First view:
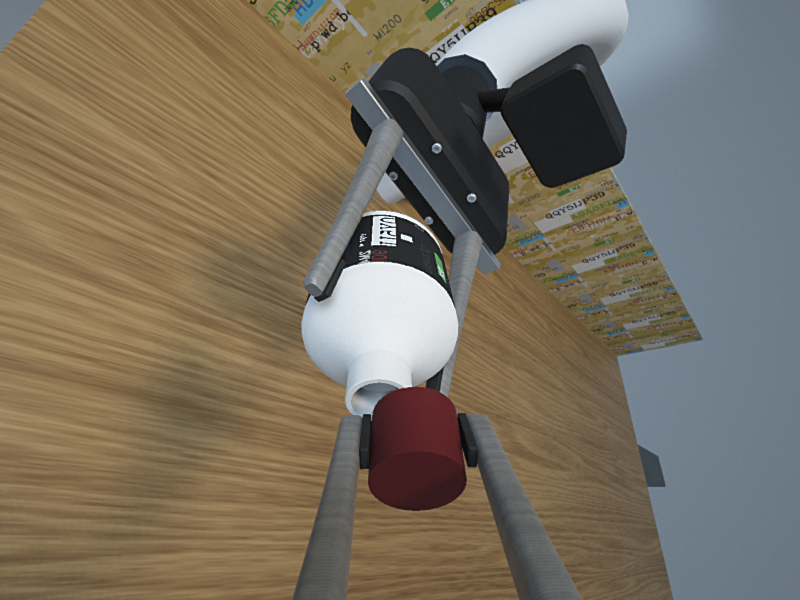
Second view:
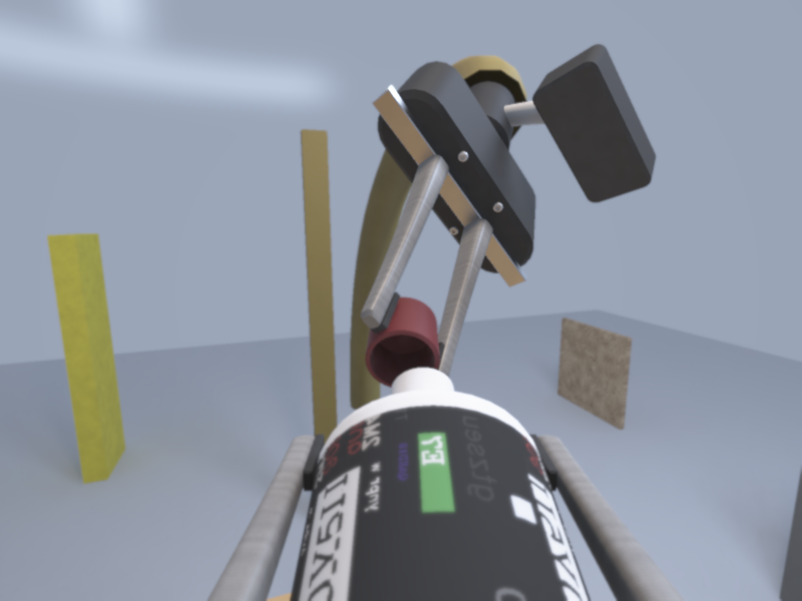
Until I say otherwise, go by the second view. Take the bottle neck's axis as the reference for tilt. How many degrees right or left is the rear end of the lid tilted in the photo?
2° right.
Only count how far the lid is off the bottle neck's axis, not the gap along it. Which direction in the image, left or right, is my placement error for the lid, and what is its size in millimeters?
Left, 6.3 mm
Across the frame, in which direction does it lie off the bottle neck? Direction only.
left
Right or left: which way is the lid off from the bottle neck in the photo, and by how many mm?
Left, 6.3 mm
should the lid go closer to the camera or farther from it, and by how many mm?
farther from the camera, 8.7 mm
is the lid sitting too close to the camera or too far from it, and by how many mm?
too close to the camera, 8.7 mm
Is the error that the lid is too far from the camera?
No
